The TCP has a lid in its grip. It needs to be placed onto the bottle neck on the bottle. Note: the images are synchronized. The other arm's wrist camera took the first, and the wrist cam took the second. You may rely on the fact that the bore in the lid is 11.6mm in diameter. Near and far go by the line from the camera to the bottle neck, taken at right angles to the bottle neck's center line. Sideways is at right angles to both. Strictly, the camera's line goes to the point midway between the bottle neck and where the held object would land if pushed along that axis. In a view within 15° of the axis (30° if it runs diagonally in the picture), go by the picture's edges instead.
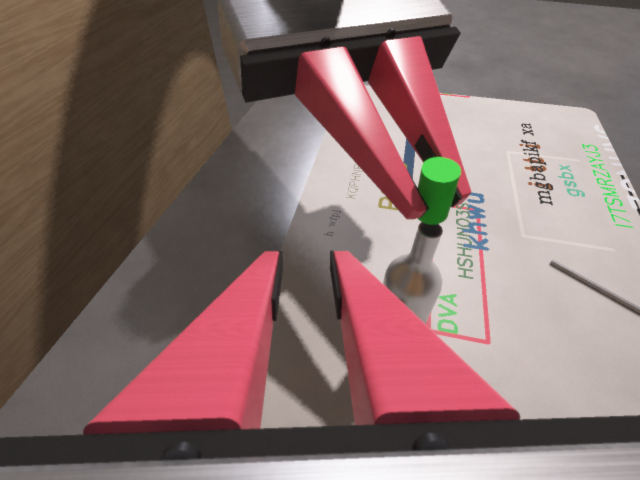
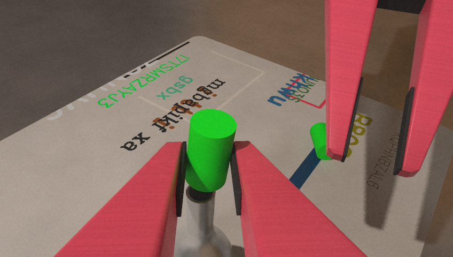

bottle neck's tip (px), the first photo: [430, 228]
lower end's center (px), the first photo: [430, 212]
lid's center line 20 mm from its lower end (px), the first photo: [439, 177]
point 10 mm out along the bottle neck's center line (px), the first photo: [435, 213]
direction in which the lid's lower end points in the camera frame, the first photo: [0.07, 0.62, 0.78]
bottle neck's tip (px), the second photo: [200, 191]
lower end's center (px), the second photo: [205, 176]
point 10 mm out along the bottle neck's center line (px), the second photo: [201, 172]
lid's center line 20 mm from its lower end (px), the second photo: [212, 132]
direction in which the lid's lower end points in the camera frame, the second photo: [-0.14, 0.77, 0.62]
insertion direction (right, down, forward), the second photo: [-0.07, 0.78, 0.63]
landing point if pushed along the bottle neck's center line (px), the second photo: [204, 195]
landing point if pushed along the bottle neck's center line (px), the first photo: [425, 227]
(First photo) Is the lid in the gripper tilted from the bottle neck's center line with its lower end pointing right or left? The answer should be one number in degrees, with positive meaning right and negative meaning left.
3
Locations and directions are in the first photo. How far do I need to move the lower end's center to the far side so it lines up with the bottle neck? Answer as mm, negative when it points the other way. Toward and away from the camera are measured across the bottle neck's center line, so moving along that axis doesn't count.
-0.1
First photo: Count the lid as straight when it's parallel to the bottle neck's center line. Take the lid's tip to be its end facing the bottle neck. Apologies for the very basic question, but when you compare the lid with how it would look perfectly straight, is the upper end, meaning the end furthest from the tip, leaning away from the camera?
No
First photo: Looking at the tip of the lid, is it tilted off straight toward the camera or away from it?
Away
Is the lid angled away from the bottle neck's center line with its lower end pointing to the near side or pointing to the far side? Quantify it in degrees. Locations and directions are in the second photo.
0°
